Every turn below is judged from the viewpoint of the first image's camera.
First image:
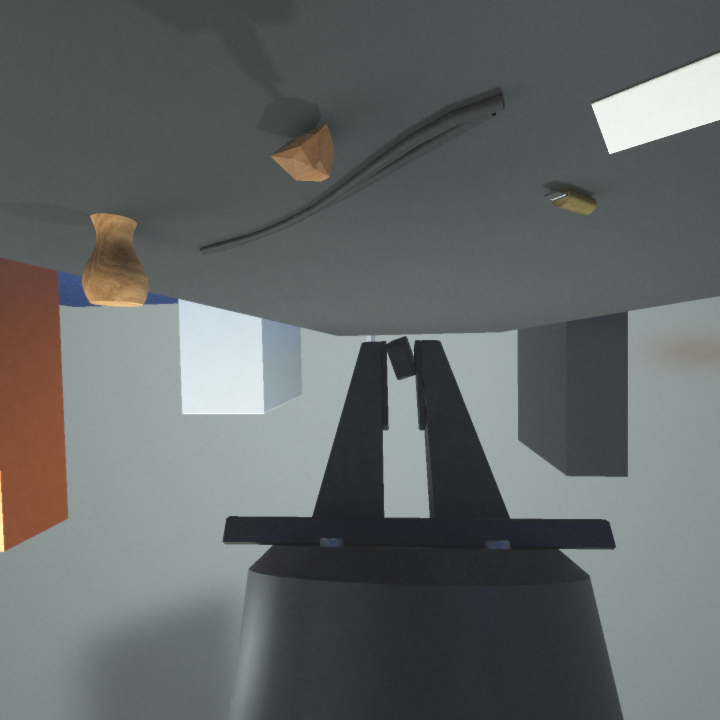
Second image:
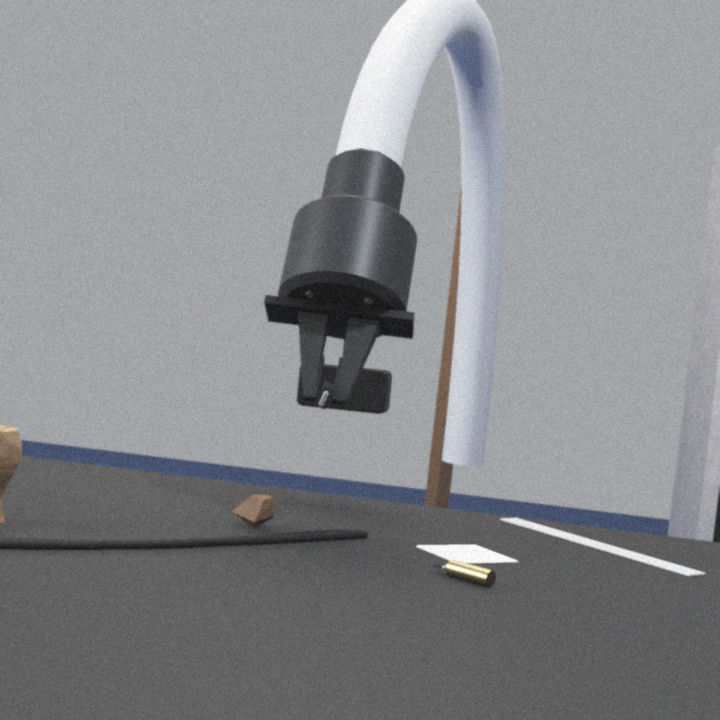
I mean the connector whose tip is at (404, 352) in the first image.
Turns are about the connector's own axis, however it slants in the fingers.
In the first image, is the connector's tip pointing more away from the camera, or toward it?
Away
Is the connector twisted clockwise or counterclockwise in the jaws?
Counterclockwise
